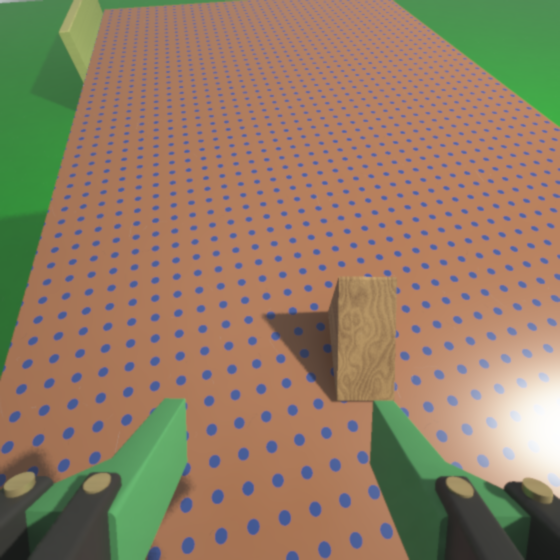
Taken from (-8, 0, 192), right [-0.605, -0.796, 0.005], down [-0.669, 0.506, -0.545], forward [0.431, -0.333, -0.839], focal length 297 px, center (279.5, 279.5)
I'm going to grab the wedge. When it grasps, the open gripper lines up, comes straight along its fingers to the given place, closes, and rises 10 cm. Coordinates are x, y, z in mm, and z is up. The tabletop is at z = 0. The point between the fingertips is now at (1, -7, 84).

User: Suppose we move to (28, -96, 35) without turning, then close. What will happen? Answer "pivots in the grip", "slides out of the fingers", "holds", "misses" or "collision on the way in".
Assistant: holds

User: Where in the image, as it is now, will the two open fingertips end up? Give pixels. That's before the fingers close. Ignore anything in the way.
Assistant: (319, 301) and (419, 302)

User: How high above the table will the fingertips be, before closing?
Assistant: 35 mm

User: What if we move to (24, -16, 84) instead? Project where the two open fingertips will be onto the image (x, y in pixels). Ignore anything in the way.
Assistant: (178, 357) and (340, 359)
